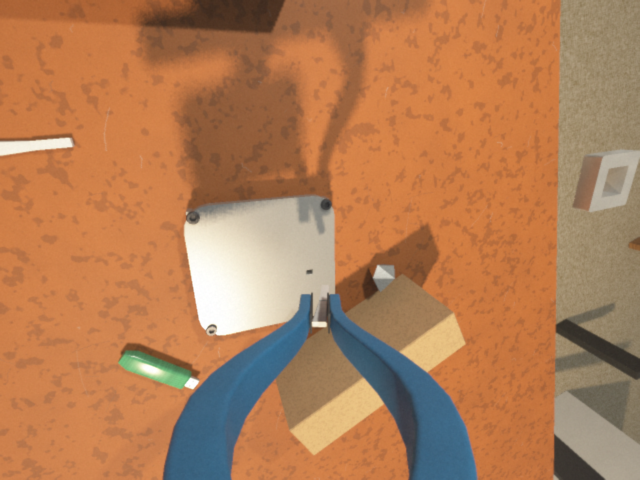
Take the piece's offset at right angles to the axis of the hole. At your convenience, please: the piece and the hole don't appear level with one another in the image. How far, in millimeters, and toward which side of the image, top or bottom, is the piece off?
Toward the top, 4.7 mm
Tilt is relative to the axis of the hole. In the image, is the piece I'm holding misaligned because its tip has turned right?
Yes
